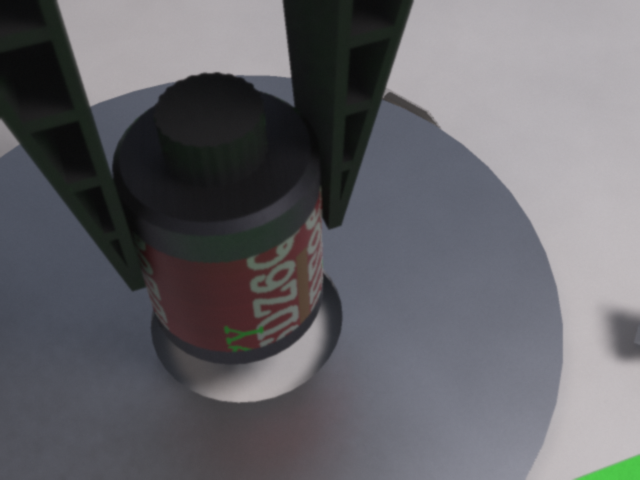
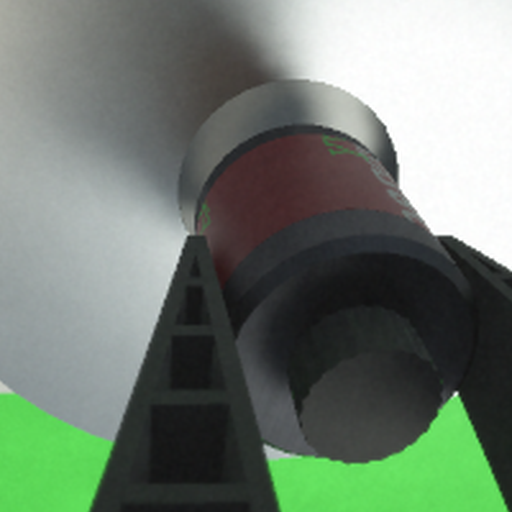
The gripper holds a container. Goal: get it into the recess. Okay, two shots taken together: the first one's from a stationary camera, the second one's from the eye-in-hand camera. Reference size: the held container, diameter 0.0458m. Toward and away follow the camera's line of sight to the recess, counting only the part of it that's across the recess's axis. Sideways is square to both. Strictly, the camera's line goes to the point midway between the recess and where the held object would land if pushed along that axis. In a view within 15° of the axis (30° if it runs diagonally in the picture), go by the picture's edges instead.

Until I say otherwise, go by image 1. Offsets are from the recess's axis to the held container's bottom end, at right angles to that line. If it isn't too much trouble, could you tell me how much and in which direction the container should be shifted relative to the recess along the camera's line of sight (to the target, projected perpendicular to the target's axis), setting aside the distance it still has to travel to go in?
1.5 mm away from the camera

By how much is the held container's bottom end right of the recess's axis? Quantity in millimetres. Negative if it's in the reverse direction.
-1.3

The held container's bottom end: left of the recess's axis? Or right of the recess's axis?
left
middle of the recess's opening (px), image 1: [246, 315]
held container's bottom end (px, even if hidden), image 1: [238, 294]
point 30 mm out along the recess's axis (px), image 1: [236, 251]
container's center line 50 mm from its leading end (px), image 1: [218, 167]
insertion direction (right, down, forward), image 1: [0.02, 0.62, 0.78]
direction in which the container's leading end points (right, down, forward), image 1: [0.02, 0.62, 0.78]
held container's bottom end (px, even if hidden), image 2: [294, 217]
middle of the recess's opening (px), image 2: [291, 189]
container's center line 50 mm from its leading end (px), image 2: [347, 344]
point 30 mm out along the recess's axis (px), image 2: [317, 247]
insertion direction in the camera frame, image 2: [0.00, -0.39, 0.92]
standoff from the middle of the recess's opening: 13.1 mm
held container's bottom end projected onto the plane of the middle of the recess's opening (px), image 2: [284, 194]
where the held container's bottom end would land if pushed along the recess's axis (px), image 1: [243, 320]
